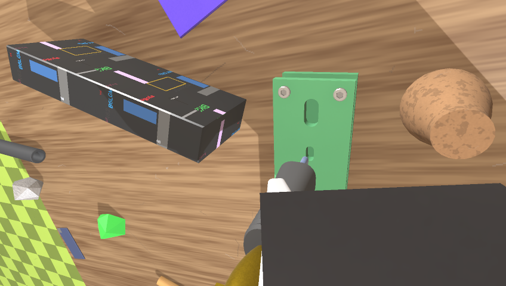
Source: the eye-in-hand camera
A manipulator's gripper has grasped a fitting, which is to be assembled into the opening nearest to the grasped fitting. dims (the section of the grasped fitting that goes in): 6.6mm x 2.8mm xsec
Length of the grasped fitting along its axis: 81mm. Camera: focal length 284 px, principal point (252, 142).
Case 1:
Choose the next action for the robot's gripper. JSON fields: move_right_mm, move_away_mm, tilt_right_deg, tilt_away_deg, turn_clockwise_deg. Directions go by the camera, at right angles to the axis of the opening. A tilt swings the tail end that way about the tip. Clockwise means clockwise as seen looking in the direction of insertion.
{"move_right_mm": 0.0, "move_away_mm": 0.0, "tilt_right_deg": 0, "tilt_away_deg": 0, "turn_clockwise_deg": 0}

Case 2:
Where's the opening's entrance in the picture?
(309, 153)

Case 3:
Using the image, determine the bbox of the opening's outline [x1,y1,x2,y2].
[305, 146, 313, 160]

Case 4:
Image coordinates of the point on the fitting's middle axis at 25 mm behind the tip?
(290, 193)

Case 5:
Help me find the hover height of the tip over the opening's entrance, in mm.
9.7

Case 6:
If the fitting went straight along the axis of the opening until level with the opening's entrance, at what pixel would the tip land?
(309, 153)

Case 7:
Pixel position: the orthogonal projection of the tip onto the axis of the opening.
(305, 162)

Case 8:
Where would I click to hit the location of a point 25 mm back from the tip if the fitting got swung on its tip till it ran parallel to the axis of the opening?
(290, 193)

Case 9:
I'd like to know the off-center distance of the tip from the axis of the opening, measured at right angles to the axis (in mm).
0.0
